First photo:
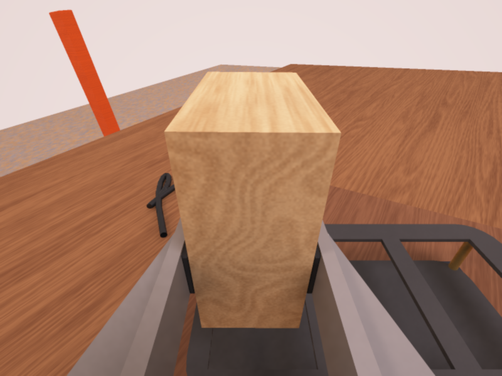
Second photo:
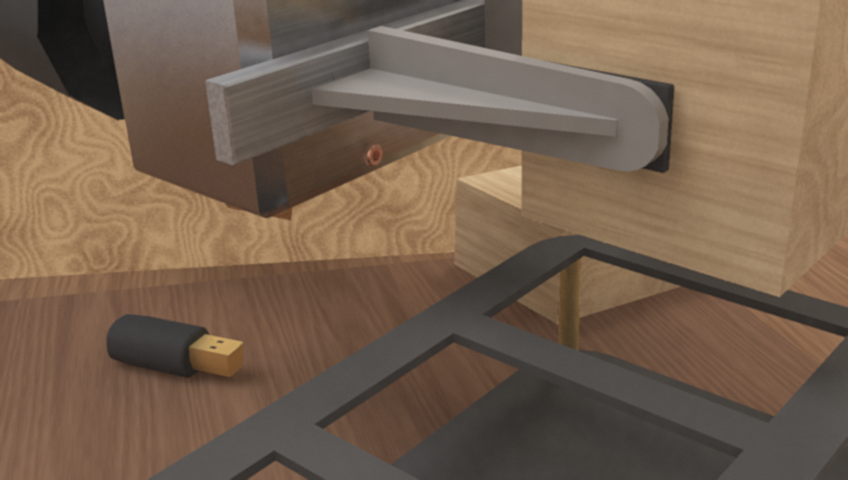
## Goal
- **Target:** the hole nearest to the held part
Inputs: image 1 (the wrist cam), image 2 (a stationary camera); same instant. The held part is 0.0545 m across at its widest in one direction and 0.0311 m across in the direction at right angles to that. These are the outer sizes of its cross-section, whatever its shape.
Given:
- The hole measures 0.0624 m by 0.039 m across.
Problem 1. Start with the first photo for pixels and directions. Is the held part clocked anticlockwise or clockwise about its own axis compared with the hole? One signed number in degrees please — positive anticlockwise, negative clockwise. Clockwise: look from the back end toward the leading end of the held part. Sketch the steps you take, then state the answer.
Across its leading end, its midline runs from (212, 260) to (288, 260)
Matched to the hole, that would run from (212, 260) to (288, 260)
So it's rolled about 0°
So: 0
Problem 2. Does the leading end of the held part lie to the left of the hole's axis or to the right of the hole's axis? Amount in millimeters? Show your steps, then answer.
Leading end at (250, 260), hole at (260, 289)
Gap along the axis ≈ 20.2 mm
Pushed straight in, it lands at (250, 289)
Its miss has a component of 9.7 px to the left
Scale that way ≈ 2.22 px/mm
Offset = 9.7 / 2.22 = 4.4 mm
So: 4.4 mm left
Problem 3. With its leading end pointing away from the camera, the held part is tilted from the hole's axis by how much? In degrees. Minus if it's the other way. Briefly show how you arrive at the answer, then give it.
If it were straight, the held part would be seen about 39° from end-on
It's seen about 40° from end-on
Its back end leans 40 - 39 = 1° further from the camera, so its leading end points nearer to the camera
So: -1
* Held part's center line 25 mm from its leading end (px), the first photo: (250, 212)
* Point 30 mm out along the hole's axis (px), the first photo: (261, 243)
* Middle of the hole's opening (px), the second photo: (661, 321)
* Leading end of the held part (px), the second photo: (679, 224)
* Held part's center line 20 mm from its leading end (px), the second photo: (687, 129)
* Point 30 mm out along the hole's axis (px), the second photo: (671, 185)
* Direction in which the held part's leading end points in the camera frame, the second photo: [0.04, 0.89, 0.45]
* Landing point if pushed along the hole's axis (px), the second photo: (673, 313)
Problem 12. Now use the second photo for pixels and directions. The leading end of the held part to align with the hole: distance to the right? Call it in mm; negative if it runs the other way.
-2.1
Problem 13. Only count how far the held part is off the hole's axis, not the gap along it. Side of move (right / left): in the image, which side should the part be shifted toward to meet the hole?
Left
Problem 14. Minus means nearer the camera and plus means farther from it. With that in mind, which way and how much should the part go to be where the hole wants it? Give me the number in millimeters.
-3.8 mm
